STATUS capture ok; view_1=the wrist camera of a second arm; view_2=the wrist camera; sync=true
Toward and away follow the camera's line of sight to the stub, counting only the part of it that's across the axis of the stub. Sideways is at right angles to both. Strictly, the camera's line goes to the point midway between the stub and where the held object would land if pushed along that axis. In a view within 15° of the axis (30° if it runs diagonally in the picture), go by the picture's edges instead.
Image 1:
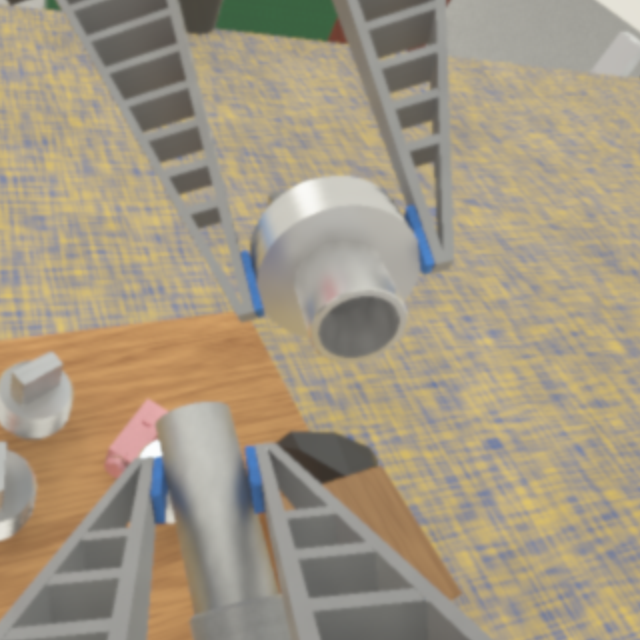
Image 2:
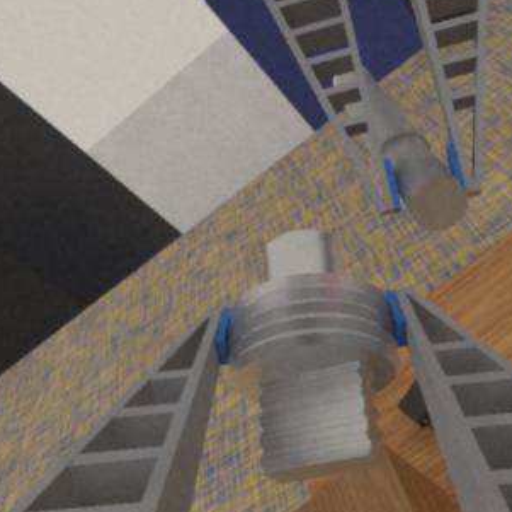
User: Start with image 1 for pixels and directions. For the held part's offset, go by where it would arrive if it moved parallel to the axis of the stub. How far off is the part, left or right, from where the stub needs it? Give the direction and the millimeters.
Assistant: 36.0 mm right
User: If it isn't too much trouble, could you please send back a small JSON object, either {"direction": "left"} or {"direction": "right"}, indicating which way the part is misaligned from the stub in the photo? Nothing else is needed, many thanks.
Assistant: {"direction": "right"}
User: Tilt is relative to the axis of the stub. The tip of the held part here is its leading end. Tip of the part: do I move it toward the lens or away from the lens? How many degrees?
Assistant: Away from the lens, 24°
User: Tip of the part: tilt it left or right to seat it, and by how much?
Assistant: Right by 3°
